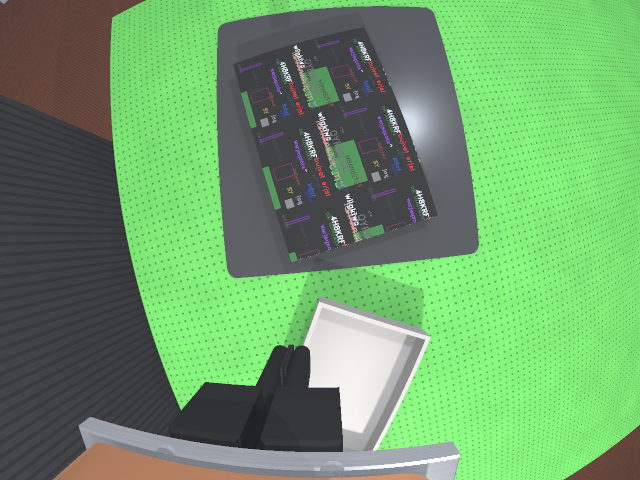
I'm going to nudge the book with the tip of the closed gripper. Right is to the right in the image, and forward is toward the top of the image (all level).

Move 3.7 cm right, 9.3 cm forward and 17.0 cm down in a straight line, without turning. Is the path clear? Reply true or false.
false
